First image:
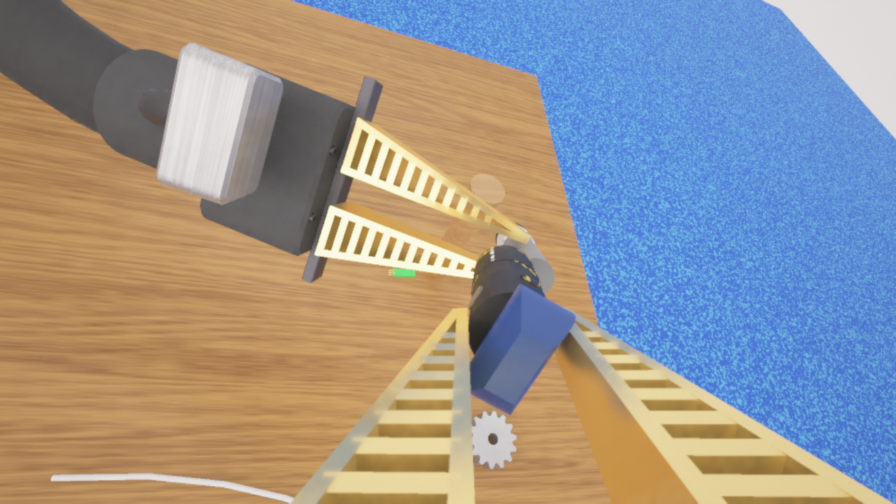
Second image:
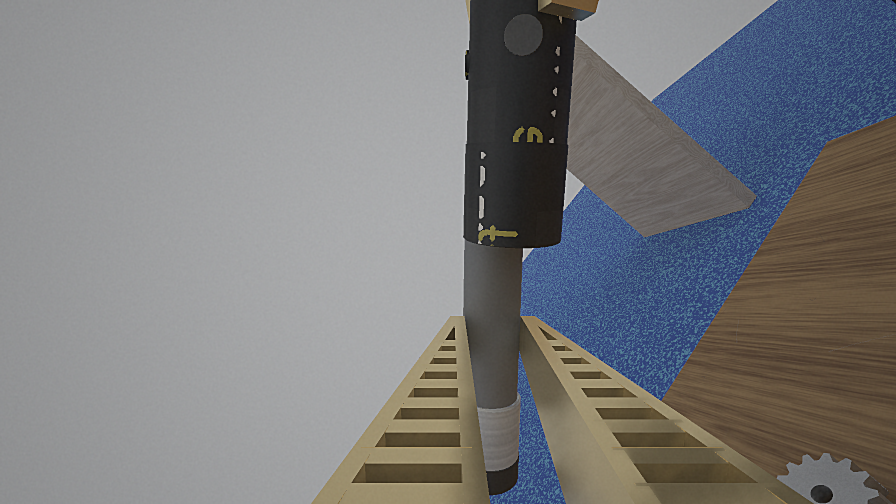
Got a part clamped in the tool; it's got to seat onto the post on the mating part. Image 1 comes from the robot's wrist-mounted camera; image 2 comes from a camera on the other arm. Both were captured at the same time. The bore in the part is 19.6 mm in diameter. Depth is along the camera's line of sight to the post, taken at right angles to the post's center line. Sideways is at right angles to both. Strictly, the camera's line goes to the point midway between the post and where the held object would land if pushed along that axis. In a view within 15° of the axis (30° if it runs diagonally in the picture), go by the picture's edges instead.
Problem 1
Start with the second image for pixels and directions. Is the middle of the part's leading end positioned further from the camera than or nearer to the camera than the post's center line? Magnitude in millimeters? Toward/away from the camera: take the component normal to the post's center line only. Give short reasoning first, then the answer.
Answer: The second image: leading end at x=511, y=238, post at x=493, y=237
The first image: leading end at x=503, y=274, post at x=533, y=277
Let g be the gap along the axis, d the offset away from the second image's camera, and s the offset to the right in the second image
s ≈ 5.0 mm
In the second image it looks -0.4 mm out along the axis: 0.99 g + 0.11 d = -0.4
In the first image it looks -7.4 mm out along the axis: 0.36 g + 0.81 d + 0.47 s = -7.4
Solving: g = 1.0 mm, d = -12.5 mm
So: 12.5 mm nearer

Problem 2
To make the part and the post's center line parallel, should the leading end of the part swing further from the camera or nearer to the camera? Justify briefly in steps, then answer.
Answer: Leading end at x=511, y=238
50 mm back along its center line: x=521, y=40
If it were straight, that would be at x=517, y=45
The difference has a component of 4.8 px nearer to the camera
At about 1.5 px/mm, that's 4.8 / 1.5 = 3.2 mm
Its rear end leans asin(3.2 / 50) = 4° that way, so its leading end points further from the camera
So: nearer

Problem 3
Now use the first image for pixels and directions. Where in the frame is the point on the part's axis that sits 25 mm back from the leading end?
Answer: x=506, y=293

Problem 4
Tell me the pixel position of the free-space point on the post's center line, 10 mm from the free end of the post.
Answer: x=538, y=285

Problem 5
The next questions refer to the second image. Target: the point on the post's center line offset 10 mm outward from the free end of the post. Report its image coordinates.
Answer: x=494, y=204

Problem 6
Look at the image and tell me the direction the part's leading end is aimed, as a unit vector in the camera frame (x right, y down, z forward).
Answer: [-0.02, 0.98, 0.21]

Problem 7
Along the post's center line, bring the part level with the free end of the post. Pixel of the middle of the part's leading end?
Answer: x=510, y=242

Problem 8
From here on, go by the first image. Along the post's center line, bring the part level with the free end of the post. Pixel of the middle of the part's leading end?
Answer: x=503, y=273

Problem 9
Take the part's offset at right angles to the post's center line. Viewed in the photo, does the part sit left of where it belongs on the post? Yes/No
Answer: Yes

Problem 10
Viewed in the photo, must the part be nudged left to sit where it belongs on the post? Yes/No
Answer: No
